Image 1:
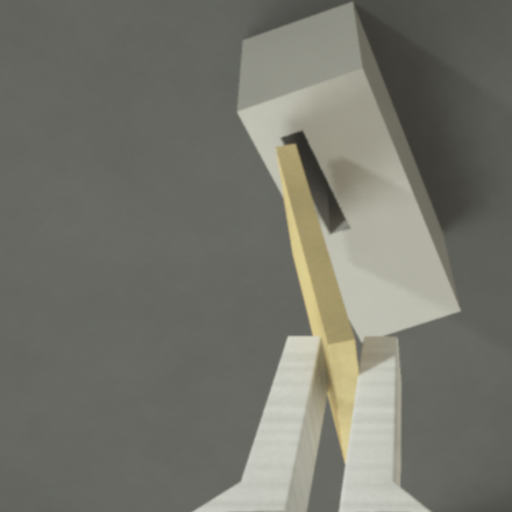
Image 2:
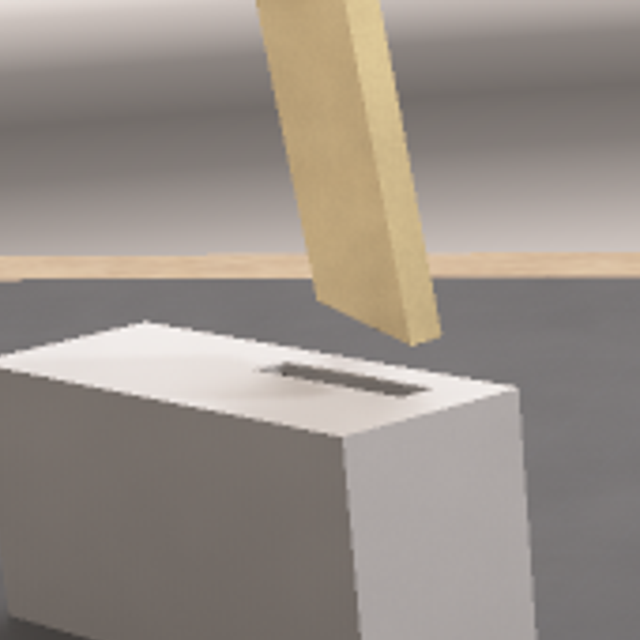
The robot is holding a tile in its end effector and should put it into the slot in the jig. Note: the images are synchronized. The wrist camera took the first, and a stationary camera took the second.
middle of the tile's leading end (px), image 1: [293, 200]
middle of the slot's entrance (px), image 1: [317, 185]
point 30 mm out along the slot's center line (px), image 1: [321, 258]
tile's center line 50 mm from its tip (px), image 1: [328, 326]
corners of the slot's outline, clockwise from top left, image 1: [281, 138], [302, 130], [350, 228], [330, 235]
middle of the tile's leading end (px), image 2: [378, 318]
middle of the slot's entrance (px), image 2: [341, 378]
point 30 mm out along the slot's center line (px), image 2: [321, 162]
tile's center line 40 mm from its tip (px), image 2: [321, 33]
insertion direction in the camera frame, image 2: [0.06, 0.93, 0.37]
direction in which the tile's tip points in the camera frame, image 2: [0.15, 0.87, 0.47]
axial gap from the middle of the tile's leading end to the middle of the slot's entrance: 8 mm
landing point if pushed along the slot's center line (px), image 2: [382, 373]
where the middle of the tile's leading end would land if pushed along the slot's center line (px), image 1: [293, 183]

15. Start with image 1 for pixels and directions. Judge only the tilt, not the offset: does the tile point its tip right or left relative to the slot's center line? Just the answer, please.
left

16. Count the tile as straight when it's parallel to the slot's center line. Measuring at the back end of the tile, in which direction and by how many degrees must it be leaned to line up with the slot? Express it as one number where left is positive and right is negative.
+8°

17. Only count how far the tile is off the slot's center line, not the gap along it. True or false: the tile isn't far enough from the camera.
True

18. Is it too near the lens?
Yes

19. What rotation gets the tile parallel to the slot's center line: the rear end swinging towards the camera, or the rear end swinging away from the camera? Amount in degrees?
away, 4°

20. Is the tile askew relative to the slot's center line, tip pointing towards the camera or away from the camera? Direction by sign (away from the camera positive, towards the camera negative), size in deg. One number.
4

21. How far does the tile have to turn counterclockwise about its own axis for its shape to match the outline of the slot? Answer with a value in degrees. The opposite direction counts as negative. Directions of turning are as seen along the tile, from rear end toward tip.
16

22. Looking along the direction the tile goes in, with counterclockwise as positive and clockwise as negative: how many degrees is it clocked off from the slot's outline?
-16°

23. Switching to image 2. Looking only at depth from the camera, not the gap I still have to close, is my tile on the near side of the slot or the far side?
It's on the far side.

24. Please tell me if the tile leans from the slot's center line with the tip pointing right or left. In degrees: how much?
right, 6°

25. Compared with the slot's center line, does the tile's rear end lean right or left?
left
